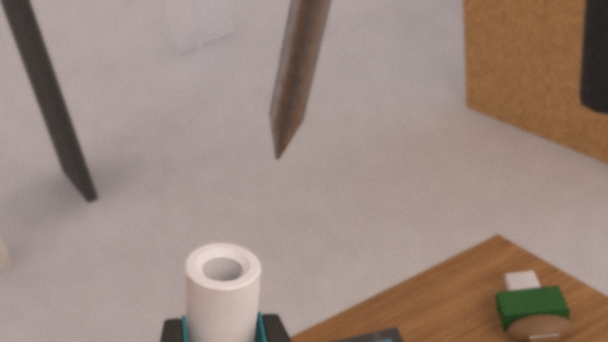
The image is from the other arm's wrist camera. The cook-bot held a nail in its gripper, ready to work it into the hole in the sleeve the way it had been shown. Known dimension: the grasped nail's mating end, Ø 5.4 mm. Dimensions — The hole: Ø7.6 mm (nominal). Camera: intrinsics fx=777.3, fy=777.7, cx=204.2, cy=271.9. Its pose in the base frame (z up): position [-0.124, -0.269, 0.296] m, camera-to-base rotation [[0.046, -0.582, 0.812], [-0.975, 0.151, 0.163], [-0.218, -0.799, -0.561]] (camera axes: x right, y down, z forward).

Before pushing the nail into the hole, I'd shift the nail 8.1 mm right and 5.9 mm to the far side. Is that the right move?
Not yet. That move goes the wrong way. Swing the nail's rear end 5° left and 8° to the far side, pivoting on its tip. Move the nail 8.1 mm left and 5.9 mm to the far side. Then slide it straight in.
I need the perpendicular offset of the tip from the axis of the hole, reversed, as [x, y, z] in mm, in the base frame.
[6.2, 7.6, 2.1]
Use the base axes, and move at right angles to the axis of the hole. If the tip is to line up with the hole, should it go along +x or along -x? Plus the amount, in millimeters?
+x, 6.2 mm
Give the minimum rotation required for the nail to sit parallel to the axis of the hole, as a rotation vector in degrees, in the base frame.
[-5, 8, 2]
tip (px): [277, 158]
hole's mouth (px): [222, 264]
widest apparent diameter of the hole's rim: 41 px
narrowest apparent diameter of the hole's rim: 25 px
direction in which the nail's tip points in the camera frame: [-0.10, 0.68, 0.72]
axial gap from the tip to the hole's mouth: 26.1 mm
